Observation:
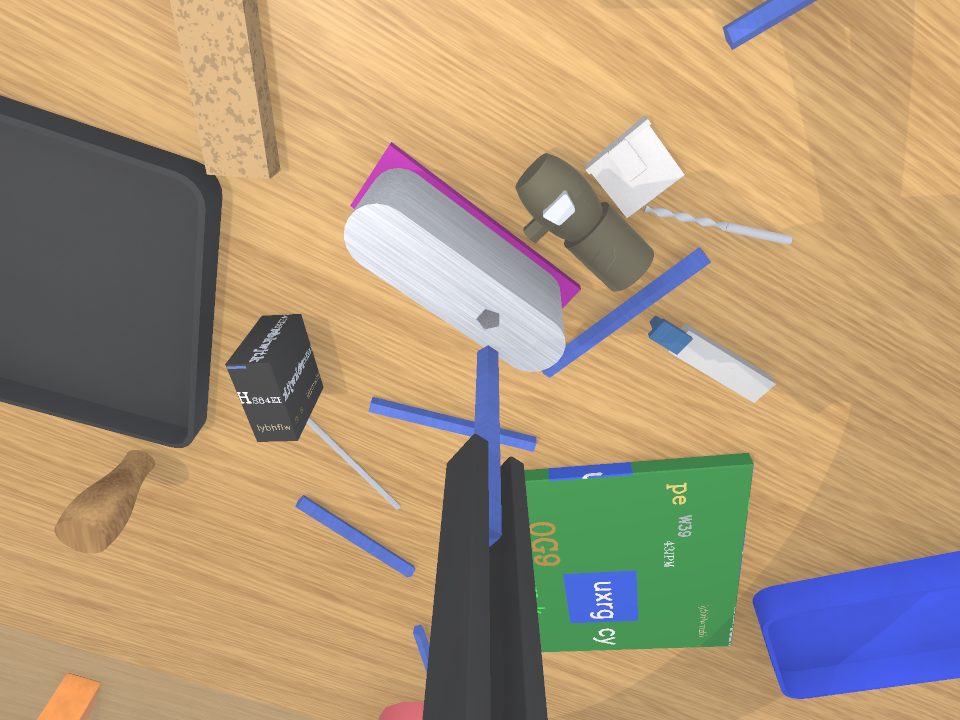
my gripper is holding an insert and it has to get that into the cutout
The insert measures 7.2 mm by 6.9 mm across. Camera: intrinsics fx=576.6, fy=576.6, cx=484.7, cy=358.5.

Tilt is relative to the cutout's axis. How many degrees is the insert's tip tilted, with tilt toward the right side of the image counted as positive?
-3°

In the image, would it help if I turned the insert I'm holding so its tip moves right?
Yes

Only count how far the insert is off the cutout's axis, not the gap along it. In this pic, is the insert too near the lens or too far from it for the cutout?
Too far

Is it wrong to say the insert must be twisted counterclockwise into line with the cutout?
No

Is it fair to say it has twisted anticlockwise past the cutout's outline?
No
